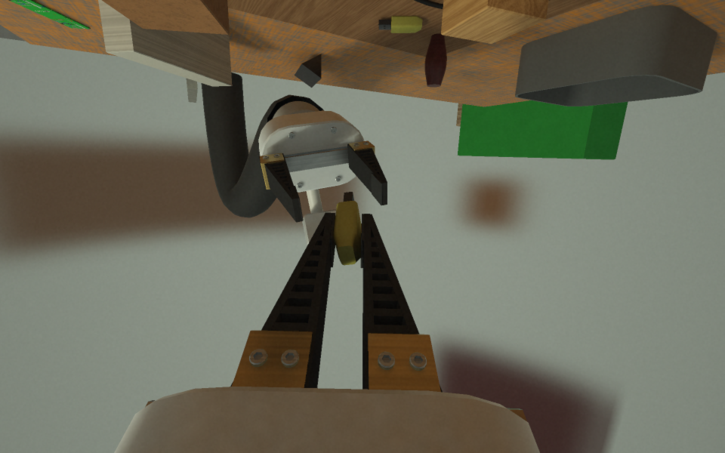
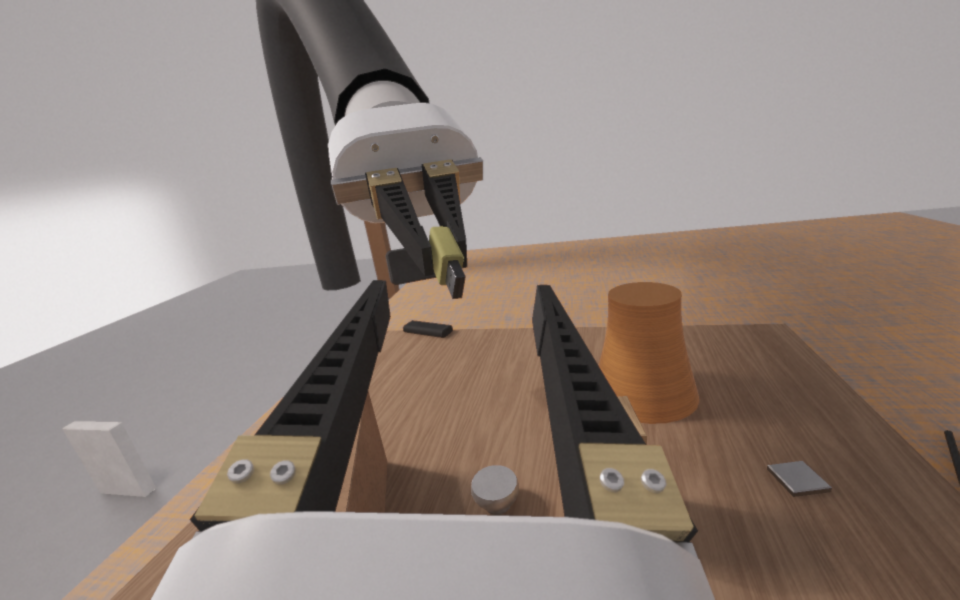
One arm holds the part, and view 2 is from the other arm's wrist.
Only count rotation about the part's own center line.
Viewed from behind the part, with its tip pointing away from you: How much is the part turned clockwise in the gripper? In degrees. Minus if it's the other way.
-10.0

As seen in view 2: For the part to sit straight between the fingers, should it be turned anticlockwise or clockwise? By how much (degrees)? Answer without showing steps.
10.0° anticlockwise
